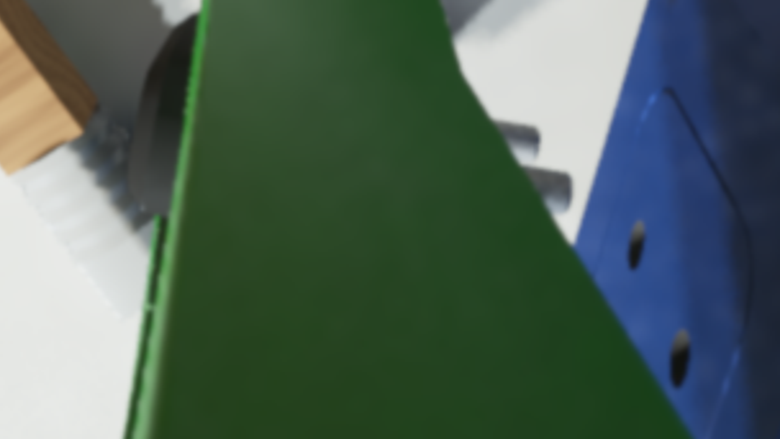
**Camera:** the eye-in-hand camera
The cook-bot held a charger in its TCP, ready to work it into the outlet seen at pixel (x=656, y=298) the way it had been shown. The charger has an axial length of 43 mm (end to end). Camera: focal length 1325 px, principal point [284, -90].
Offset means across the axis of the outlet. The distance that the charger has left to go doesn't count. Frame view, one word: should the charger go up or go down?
down
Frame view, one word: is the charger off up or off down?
up
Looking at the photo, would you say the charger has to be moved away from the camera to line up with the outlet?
No
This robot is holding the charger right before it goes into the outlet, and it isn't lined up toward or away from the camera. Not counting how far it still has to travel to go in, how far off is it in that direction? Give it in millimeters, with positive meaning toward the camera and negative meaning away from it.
-15.2 mm
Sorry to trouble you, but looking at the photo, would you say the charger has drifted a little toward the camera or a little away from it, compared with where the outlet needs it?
away
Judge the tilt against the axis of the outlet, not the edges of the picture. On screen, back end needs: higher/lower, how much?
Higher, 2°
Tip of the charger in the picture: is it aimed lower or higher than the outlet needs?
higher
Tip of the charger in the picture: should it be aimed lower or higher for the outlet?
lower
